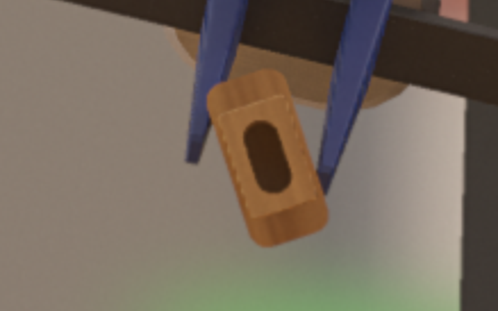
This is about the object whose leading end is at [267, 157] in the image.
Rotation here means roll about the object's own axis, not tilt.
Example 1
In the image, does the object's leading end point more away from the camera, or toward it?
Toward

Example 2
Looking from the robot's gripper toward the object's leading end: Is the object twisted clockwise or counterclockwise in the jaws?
Clockwise

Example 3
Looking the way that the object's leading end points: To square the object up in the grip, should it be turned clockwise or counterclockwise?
Counterclockwise
